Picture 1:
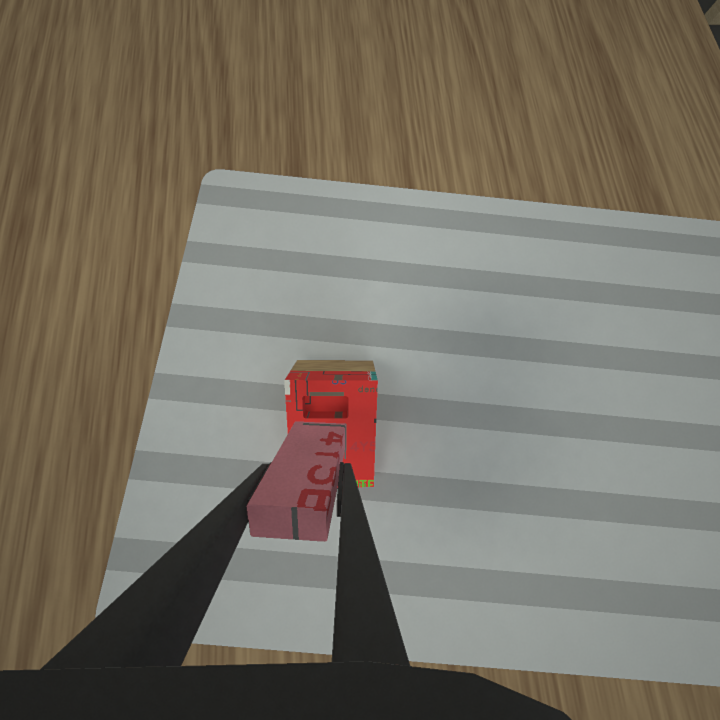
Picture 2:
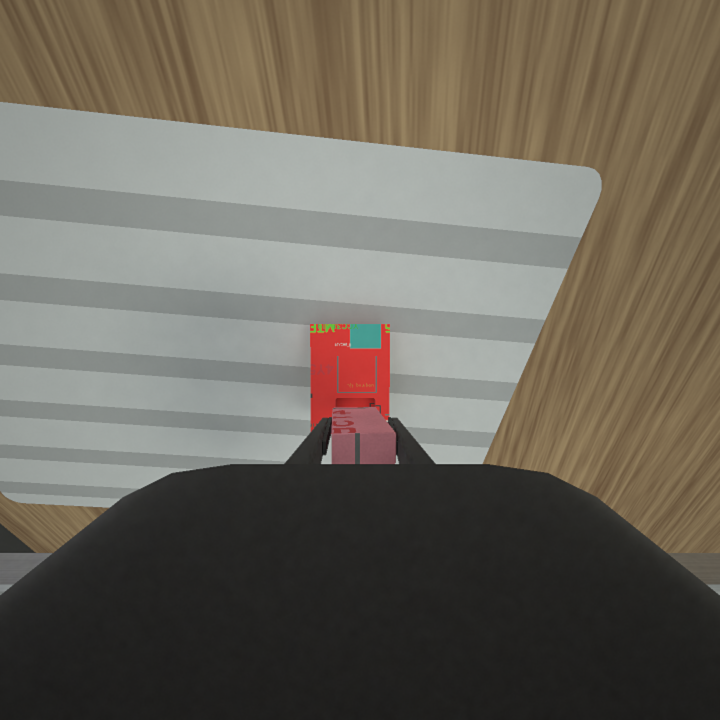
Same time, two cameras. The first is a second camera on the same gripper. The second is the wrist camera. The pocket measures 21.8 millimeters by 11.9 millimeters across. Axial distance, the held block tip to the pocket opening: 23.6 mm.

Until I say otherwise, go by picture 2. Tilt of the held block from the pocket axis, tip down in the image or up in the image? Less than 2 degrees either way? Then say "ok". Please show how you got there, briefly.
Tip at (354, 418)
30 mm back along its center line: (360, 437)
If it were straight, that would be at (352, 437)
The difference has a component of 0.4 px down in the image
At about 2.79 px/mm, that's 0.4 / 2.79 = 0.1 mm
Its back end leans asin(0.1 / 30) = 0° that way
=> ok
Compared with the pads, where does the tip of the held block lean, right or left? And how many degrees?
5 degrees left
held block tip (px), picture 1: (320, 433)
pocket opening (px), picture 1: (325, 407)
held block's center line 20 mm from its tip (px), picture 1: (308, 466)
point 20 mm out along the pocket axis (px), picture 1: (321, 429)
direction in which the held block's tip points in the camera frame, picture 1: [0.06, -0.28, 0.96]
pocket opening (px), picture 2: (355, 408)
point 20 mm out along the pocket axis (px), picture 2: (354, 416)
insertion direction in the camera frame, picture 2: [0.00, -0.02, 1.00]
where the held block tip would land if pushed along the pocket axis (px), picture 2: (355, 408)
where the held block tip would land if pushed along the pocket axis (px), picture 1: (325, 407)
